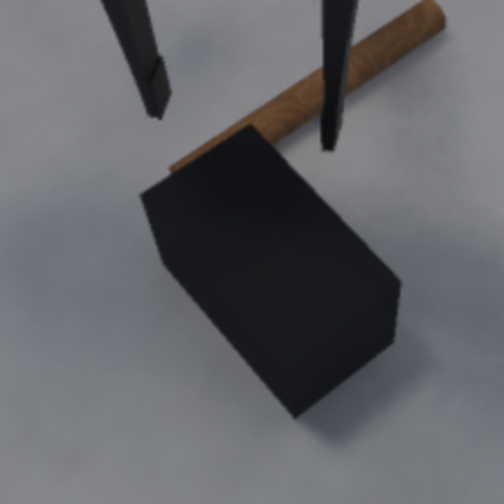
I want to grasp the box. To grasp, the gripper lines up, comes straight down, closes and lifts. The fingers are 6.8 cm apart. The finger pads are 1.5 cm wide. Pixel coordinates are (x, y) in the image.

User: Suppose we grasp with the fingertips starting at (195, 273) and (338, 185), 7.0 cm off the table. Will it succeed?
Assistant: No.
